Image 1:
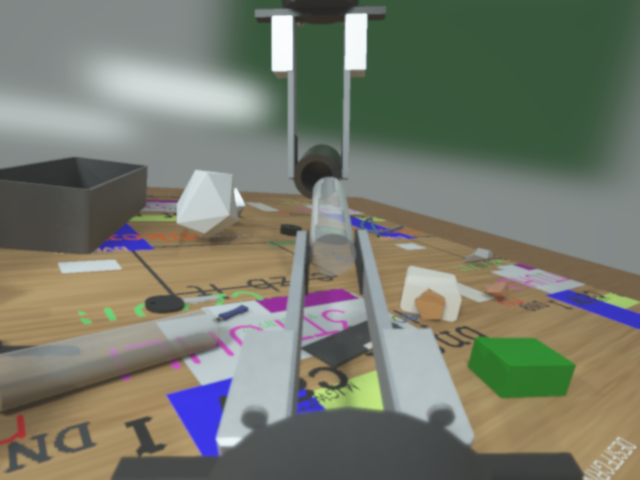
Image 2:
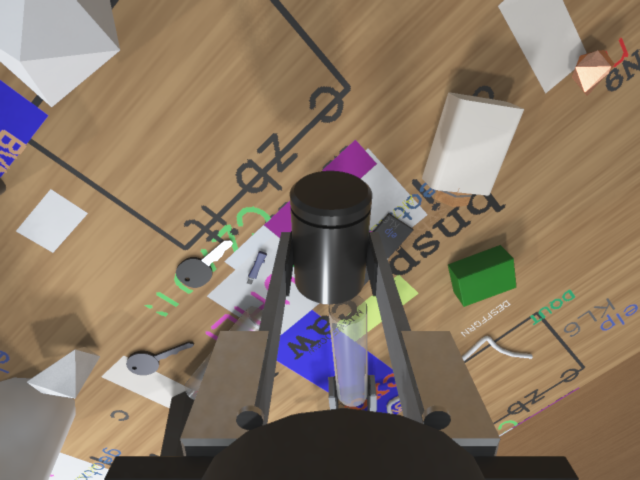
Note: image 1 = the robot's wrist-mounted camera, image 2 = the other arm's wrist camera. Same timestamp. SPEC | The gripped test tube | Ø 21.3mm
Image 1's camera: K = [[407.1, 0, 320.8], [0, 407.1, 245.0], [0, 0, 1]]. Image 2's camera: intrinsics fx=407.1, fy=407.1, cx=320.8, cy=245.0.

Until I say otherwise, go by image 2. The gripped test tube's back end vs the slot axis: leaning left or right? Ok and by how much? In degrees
right, 4°
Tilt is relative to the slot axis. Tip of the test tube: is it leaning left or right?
Left.
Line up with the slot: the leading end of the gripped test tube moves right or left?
left
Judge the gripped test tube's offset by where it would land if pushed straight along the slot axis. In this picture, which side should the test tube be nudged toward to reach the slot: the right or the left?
It should be nudged toward the left.
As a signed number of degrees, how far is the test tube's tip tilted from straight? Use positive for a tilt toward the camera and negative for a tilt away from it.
+4°
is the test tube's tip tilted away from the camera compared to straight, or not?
no
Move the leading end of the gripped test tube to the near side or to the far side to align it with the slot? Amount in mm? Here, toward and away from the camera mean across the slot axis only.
near side, 5.4 mm
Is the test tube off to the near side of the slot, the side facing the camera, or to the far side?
far
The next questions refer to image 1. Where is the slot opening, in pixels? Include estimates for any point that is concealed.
x=316, y=177
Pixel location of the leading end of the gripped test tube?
x=329, y=192
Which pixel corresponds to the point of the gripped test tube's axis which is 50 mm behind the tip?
x=330, y=219
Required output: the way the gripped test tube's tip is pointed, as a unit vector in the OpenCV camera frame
[0.00, -0.42, 0.91]
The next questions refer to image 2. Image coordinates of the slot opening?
x=329, y=278
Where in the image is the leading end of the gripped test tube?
x=347, y=307
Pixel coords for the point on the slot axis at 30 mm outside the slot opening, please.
x=328, y=318
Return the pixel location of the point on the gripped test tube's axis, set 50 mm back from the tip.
x=350, y=357
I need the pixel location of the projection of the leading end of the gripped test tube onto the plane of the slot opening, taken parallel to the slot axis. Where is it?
x=349, y=272
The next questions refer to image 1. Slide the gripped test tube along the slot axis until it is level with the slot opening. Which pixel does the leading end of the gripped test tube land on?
x=331, y=183
